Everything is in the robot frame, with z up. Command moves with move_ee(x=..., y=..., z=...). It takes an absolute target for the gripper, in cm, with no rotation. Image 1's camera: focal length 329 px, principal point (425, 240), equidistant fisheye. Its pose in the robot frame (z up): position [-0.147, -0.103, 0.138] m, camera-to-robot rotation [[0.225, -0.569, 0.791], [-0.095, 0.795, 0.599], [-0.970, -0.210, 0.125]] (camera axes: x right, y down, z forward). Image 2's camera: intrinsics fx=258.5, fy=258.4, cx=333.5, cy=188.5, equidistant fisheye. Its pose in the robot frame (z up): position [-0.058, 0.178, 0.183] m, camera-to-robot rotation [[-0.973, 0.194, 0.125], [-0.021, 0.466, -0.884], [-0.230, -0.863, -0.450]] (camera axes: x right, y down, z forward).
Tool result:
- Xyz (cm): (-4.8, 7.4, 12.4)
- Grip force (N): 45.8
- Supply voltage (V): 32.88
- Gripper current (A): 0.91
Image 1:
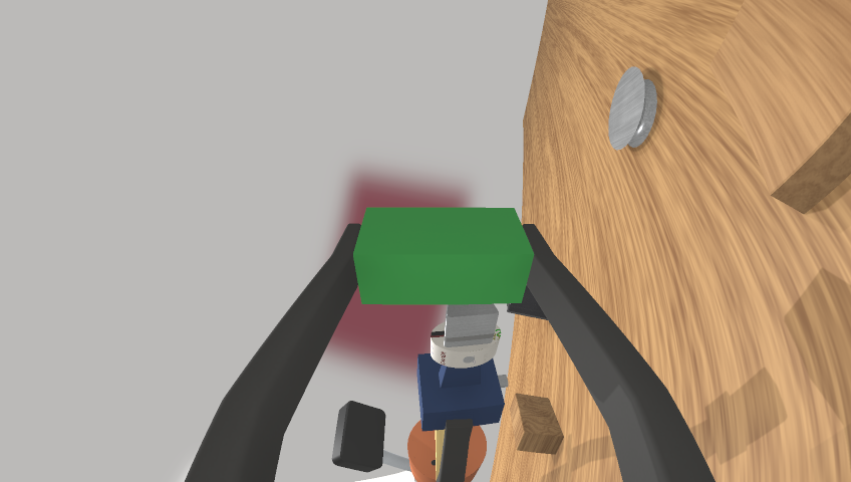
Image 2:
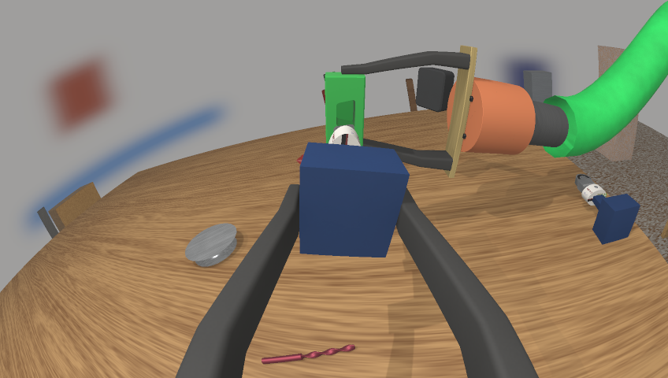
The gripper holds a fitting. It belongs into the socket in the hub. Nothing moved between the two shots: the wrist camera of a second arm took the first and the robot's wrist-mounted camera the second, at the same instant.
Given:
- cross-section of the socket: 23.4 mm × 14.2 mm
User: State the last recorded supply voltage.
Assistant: 32.88 V
